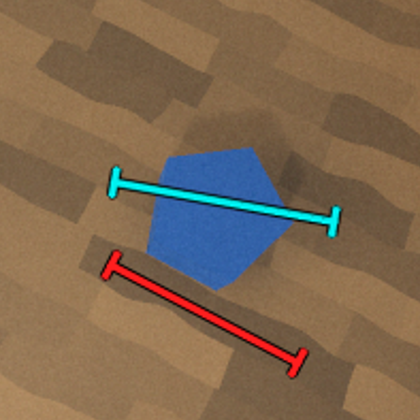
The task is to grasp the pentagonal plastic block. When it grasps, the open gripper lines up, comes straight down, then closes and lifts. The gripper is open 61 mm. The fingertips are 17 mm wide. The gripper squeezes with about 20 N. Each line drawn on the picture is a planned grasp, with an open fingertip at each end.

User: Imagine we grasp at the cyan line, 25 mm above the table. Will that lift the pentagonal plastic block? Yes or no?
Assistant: No
